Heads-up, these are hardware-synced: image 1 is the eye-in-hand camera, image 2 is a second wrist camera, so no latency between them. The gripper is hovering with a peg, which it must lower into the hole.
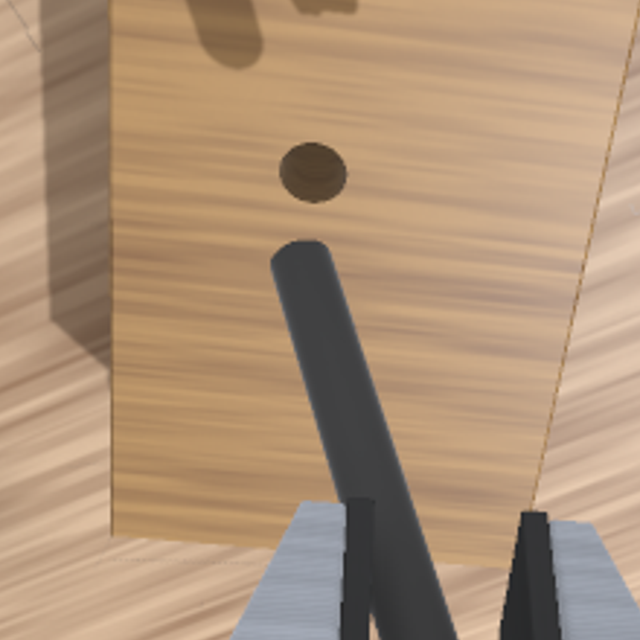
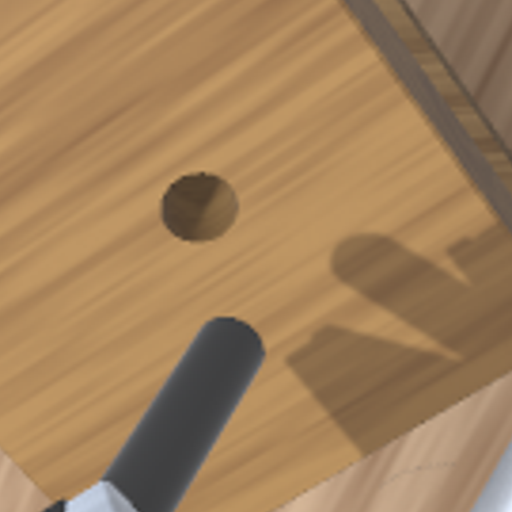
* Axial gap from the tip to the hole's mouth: 21 mm
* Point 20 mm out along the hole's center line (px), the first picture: (300, 272)

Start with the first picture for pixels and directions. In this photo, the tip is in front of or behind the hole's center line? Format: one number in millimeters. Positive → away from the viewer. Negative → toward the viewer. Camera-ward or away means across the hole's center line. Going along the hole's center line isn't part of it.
-2
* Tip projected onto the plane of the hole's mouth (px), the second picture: (212, 223)
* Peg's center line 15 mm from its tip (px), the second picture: (169, 444)
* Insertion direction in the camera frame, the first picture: [-0.05, -0.60, 0.80]

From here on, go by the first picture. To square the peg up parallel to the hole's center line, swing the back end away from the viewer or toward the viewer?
Toward
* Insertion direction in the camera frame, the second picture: [0.01, -0.52, 0.86]
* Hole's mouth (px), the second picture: (199, 208)
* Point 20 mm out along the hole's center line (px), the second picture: (215, 322)
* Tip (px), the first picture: (300, 261)
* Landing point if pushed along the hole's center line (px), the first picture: (314, 156)
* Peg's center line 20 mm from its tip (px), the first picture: (352, 428)

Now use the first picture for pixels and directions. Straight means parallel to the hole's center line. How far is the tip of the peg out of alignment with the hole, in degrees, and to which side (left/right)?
18 degrees, left
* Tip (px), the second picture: (230, 348)
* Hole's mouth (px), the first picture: (313, 173)
